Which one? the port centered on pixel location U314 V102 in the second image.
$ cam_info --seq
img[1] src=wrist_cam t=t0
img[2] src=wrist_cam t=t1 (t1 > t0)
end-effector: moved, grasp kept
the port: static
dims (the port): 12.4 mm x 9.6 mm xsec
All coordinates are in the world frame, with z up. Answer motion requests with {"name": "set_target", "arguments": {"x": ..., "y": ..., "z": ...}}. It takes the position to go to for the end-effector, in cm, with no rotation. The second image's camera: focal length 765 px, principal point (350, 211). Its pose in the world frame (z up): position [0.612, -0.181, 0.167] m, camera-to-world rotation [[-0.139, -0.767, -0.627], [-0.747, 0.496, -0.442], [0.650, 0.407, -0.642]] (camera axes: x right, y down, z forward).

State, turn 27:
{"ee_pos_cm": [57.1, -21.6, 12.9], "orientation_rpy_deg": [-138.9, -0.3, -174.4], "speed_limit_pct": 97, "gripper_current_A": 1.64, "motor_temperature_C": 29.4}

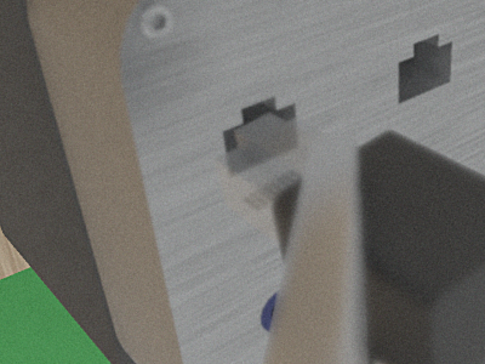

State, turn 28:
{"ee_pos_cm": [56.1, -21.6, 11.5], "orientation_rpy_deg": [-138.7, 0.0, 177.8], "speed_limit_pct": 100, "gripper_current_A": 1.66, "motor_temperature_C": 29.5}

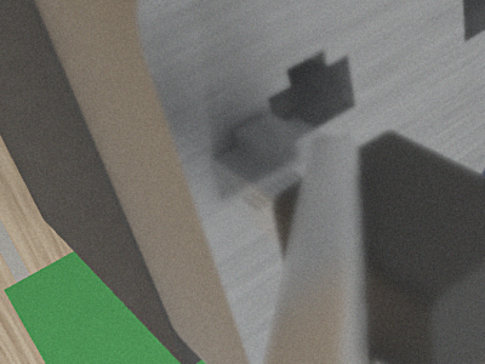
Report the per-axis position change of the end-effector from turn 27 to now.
[-1.0, 0.0, -1.4]

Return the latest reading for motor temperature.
29.5 C

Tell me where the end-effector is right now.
[56.1, -21.6, 11.5]
